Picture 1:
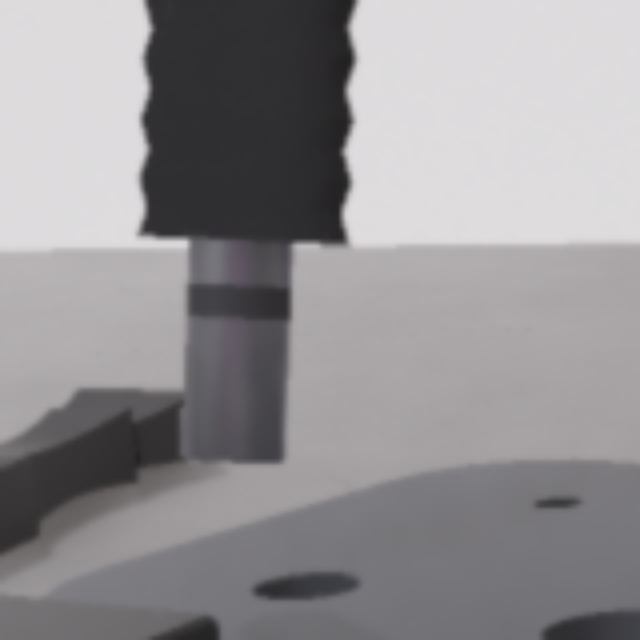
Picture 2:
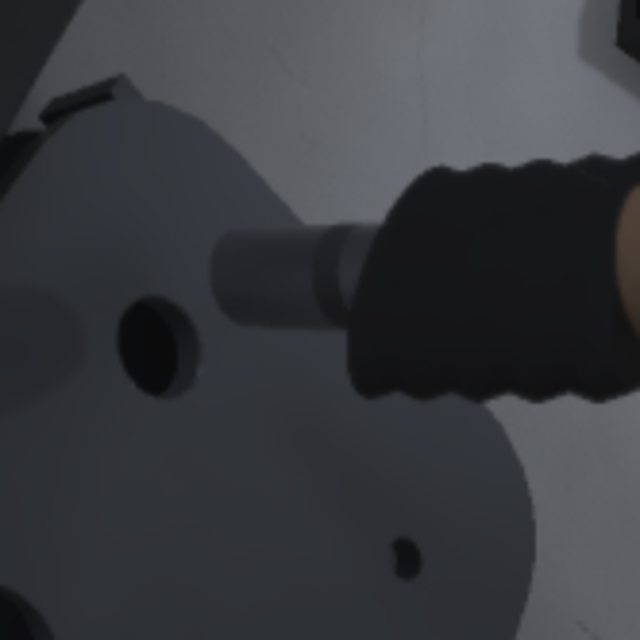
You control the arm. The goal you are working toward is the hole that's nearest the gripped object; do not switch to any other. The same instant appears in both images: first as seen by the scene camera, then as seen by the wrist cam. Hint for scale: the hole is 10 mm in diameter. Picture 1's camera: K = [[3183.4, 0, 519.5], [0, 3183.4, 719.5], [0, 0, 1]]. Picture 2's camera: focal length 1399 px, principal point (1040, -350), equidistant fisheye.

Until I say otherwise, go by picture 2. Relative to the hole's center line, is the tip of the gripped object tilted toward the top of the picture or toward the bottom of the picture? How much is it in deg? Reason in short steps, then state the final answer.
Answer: Tip at (242, 276)
30 mm back along its center line: (500, 275)
If it were straight, that would be at (461, 233)
The difference has a component of 48.6 px toward the bottom of the picture
At about 12.14 px/mm, that's 48.6 / 12.14 = 4.0 mm
Its back end leans asin(4.0 / 30) = 8° that way, so its tip points toward the top of the picture
Answer: 8° up

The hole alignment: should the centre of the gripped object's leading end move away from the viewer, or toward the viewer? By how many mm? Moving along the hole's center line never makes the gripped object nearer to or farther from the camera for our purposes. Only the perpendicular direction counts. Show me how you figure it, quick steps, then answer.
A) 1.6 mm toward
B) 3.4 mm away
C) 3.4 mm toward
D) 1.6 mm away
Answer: Picture 2: tip at (242, 276), hole at (160, 347)
Picture 1: tip at (233, 460), hole at (307, 585)
Let g be the gap along the axis, d the offset away from picture 2's camera, and s the offset downward in picture 2
s ≈ -5.5 mm
In picture 2 it looks 9.3 mm out along the axis: 0.56 g + 0.83 d + 0.03 s = 9.3
In picture 1 it looks 12.2 mm out along the axis: 0.97 g + 0.23 d + 0.02 s = 12.2
Solving: g = 11.9 mm, d = 3.4 mm
Answer: C

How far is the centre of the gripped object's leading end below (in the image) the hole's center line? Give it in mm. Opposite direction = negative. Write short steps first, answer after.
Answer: Tip at (242, 276), hole at (160, 347)
Gap along the axis ≈ 11.8 mm
Pushed straight in, it lands at (174, 288)
Its miss has a component of 56.8 px toward the top of the picture
Scale that way ≈ 10.25 px/mm
Offset = 56.8 / 10.25 = 5.5 mm
Answer: -5.5

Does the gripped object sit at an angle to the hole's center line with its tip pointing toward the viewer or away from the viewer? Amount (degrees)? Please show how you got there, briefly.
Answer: If it were straight, the gripped object would be seen about 38° from end-on
It's seen about 46° from end-on
Its back end leans 46 - 38 = 8° away from the viewer, so its tip points toward the viewer
Answer: 8° toward

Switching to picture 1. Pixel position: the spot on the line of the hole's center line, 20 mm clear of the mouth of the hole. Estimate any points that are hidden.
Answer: (288, 374)

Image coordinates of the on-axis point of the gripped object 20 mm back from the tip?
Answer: (241, 243)

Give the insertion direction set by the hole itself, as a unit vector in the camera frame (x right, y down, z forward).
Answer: [0.07, 0.96, 0.28]

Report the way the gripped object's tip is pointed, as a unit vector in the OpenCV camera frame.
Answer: [-0.05, 0.99, 0.13]

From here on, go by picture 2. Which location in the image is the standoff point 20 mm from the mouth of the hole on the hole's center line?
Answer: (281, 332)

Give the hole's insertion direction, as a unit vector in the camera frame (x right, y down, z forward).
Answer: [-0.90, 0.36, 0.22]

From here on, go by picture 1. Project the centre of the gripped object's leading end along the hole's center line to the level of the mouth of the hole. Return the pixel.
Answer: (245, 583)
